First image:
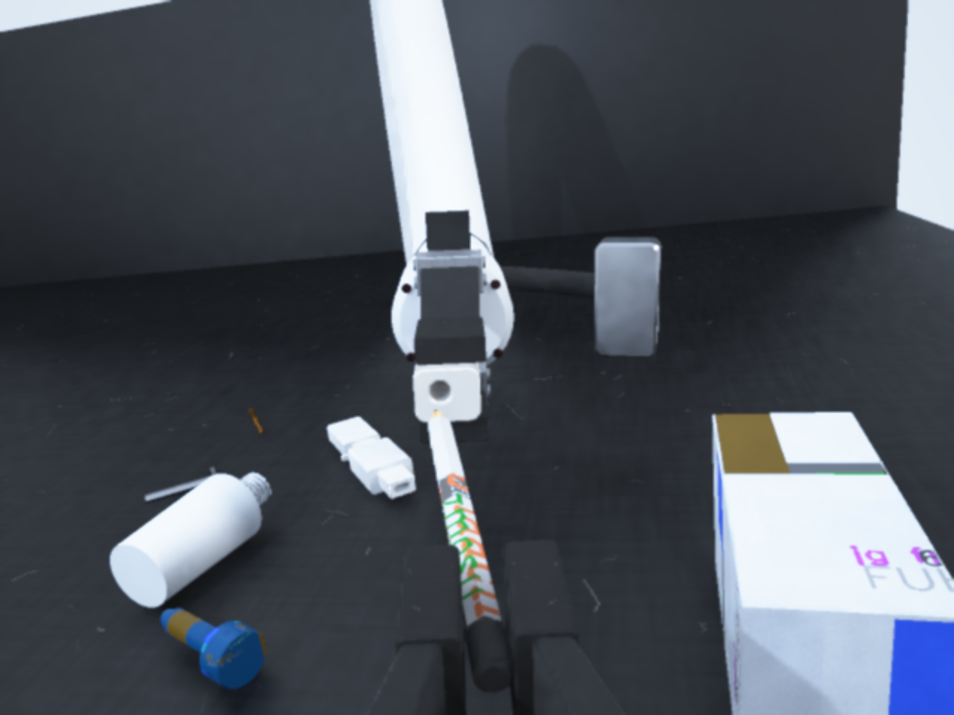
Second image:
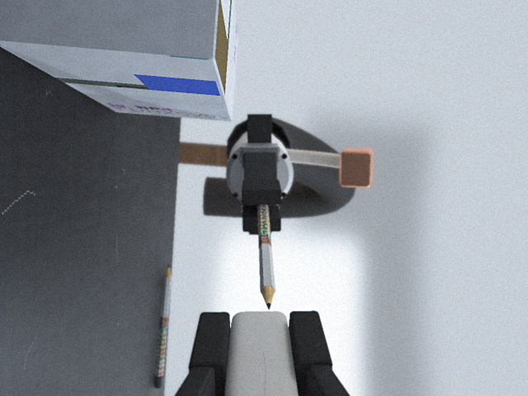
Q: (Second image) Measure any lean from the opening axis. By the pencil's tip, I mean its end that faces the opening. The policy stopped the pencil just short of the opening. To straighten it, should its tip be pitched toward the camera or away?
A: Its tip should be pitched toward the camera.
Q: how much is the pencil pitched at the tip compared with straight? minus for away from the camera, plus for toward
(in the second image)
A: -6°
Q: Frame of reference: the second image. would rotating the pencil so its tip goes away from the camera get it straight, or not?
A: no
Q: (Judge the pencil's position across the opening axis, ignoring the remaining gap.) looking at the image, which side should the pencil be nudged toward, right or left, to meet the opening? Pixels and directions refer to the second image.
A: left
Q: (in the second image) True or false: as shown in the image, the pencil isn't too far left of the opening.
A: True
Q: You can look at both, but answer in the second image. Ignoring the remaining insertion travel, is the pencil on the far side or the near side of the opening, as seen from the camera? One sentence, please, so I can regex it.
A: It is on the far side.
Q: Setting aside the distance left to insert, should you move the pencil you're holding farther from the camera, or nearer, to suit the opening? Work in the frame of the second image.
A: Nearer
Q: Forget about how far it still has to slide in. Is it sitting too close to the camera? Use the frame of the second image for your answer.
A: No
